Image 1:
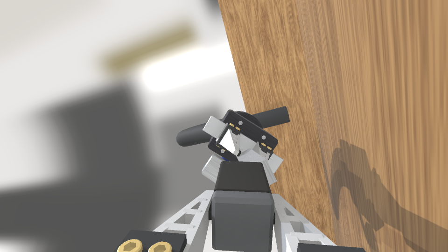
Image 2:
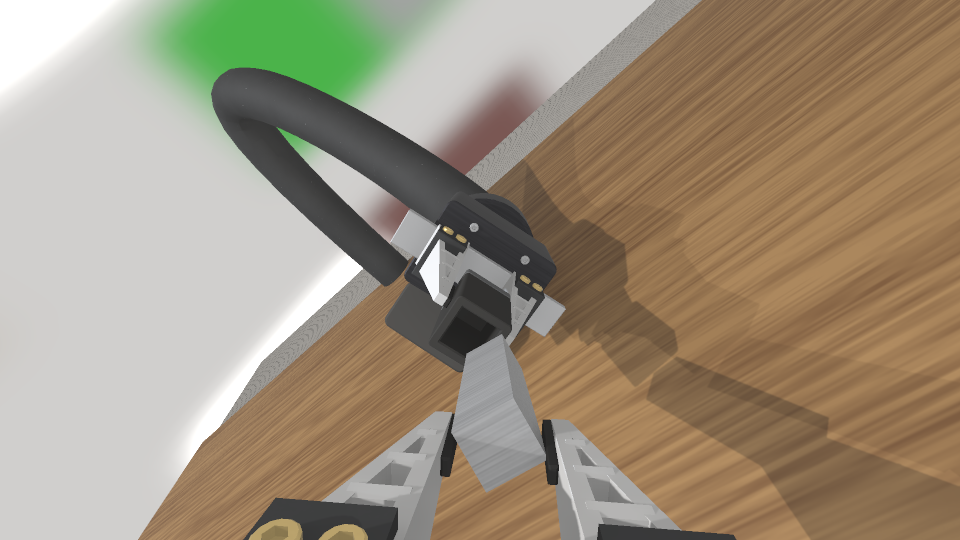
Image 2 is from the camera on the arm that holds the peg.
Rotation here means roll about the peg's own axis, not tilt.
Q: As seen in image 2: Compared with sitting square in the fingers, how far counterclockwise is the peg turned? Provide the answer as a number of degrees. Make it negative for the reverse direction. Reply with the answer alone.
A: 32

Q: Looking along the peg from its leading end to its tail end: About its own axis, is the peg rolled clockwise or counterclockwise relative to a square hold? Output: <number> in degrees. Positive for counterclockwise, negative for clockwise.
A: -32

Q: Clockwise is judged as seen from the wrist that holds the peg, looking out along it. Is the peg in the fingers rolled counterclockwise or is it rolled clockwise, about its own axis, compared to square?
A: counterclockwise

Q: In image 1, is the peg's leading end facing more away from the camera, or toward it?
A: toward

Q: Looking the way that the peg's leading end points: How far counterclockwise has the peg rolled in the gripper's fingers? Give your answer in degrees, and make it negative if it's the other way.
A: 32
